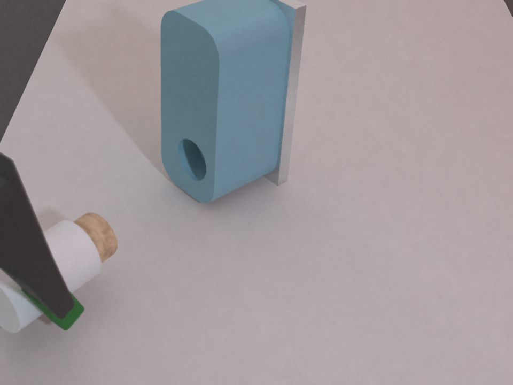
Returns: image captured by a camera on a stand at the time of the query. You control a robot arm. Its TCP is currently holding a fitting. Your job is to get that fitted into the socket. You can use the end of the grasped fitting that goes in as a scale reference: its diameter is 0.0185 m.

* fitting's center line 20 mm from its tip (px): x=60, y=260
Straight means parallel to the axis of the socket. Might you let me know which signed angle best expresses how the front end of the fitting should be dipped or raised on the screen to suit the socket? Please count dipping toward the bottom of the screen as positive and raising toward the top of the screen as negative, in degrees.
+8°
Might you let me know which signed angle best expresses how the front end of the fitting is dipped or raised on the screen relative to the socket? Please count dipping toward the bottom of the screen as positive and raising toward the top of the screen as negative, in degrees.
-8°
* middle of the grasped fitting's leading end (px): x=101, y=232
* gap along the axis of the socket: 56.2 mm
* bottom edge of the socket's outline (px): x=201, y=180
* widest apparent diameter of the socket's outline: 45 px
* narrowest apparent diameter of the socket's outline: 23 px
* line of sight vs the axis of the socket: 58°
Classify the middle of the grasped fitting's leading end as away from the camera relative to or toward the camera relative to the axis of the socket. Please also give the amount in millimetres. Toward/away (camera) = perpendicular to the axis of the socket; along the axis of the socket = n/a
toward, 10.5 mm
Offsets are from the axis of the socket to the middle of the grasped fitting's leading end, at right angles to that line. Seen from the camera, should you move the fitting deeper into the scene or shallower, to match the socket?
Deeper
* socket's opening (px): x=191, y=159
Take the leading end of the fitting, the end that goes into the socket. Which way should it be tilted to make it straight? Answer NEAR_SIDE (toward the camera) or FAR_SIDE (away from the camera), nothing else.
NEAR_SIDE
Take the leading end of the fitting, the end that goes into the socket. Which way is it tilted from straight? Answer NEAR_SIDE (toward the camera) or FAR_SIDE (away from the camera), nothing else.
FAR_SIDE
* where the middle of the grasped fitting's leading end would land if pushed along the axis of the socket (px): x=215, y=178
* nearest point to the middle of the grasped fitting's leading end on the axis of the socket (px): x=78, y=211
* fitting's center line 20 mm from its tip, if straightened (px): x=54, y=255
